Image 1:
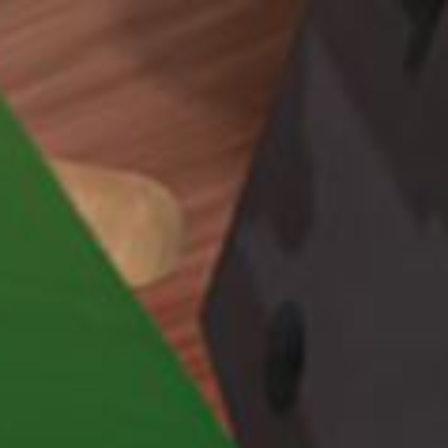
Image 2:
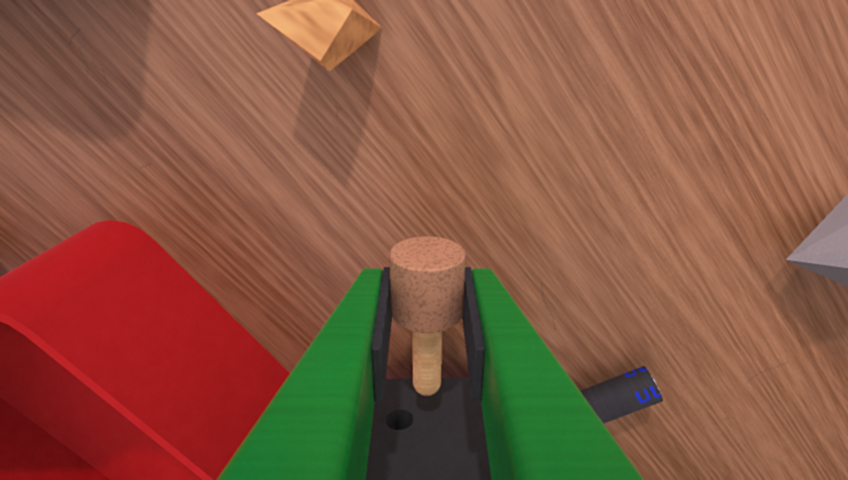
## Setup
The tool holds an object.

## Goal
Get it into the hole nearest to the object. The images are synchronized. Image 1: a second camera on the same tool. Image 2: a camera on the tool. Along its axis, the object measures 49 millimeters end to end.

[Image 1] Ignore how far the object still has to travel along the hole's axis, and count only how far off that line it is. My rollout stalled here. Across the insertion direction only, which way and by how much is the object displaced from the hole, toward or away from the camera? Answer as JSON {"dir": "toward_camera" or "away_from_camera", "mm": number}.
{"dir": "toward_camera", "mm": 5}
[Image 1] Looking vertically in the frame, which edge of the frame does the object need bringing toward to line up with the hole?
The bottom edge
